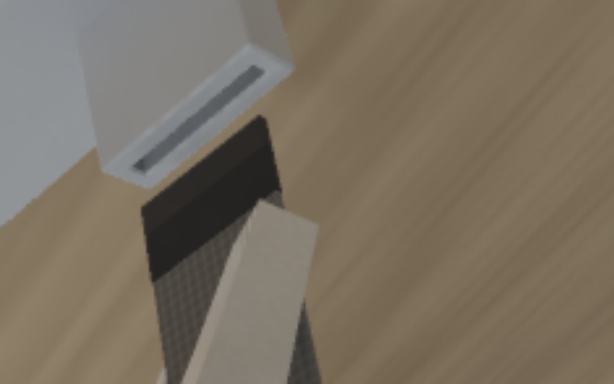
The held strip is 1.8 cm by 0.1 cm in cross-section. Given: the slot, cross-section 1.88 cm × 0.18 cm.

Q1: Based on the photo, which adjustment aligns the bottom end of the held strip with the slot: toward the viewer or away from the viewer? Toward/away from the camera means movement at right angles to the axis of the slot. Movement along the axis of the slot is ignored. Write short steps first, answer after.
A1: Leading end at (202, 163), slot at (198, 122)
Gap along the axis ≈ 4.0 mm
Pushed straight in, it lands at (195, 134)
Its miss has a component of 12.2 px away from the viewer
Scale that way ≈ 6.4 px/mm
Offset = 12.2 / 6.4 = 1.9 mm
=> Toward

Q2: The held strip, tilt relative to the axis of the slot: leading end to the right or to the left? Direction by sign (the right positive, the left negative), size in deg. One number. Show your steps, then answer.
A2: Leading end at (202, 163)
10 mm back along its center line: (215, 238)
If it were straight, that would be at (220, 239)
The difference has a component of 4.7 px to the left
At about 10.63 px/mm, that's 4.7 / 10.63 = 0.4 mm
Its back end leans asin(0.4 / 10) = 2° that way, so its leading end points to the right
=> 2

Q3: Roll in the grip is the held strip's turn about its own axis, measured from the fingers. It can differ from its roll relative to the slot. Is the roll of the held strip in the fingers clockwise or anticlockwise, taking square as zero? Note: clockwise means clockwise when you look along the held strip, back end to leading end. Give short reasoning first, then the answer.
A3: Across its leading end, its midline runs from (144, 209) to (262, 116)
Square in the fingers, that would run from (175, 217) to (231, 106)
So it's rolled about 22° clockwise
=> Clockwise

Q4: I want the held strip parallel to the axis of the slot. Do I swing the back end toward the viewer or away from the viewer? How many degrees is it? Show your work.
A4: If it were straight, the held strip would be seen about 50° from end-on
It's seen about 49° from end-on
Its back end leans 50 - 49 = 1° toward the viewer, so its leading end points away from the viewer
=> Away, 1°
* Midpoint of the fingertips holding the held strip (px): (238, 292)
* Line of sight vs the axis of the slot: 48°
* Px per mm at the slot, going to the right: 10.2
